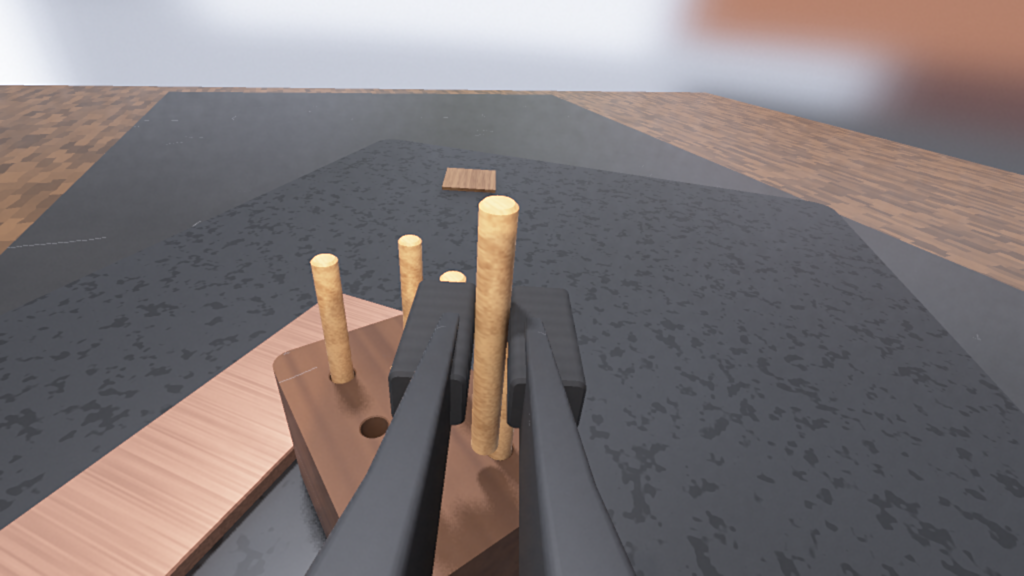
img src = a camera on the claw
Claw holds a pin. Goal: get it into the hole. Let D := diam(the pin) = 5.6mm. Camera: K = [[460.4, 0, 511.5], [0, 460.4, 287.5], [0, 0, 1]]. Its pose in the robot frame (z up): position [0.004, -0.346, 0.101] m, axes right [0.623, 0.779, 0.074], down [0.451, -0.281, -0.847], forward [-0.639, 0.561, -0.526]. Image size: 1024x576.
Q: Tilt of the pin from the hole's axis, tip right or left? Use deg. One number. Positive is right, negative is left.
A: 1
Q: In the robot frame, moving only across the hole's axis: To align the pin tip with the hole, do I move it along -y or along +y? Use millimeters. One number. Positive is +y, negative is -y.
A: -14.0
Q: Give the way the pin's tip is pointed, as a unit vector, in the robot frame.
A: [-0.04, 0.04, -1.00]
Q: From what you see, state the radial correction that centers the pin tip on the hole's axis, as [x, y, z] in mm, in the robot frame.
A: [-23.2, -14.0, 0.0]
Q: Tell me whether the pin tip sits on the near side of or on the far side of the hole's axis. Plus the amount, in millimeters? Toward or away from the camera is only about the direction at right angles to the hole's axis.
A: near side, 13.9 mm
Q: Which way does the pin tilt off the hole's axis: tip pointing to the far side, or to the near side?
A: far side
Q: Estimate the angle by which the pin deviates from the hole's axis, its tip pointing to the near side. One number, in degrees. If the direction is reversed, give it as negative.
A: -3
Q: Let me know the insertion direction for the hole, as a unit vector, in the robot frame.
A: [0.00, 0.00, -1.00]
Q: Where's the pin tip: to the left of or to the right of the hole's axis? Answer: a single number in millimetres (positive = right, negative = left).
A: 23.3
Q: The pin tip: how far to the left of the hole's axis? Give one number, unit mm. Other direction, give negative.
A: -23.3
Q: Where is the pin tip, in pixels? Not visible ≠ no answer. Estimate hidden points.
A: (484, 445)
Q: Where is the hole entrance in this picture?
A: (374, 426)
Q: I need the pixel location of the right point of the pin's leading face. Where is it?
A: (495, 444)
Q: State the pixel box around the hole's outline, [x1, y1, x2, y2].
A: [360, 416, 388, 437]
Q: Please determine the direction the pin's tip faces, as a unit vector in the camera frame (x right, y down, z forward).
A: [-0.07, 0.82, 0.57]
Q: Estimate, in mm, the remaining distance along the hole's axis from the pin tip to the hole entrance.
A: 7.0 mm
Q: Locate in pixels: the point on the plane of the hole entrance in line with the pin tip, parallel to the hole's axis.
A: (483, 467)
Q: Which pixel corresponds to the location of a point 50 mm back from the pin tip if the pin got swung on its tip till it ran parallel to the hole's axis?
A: (498, 220)
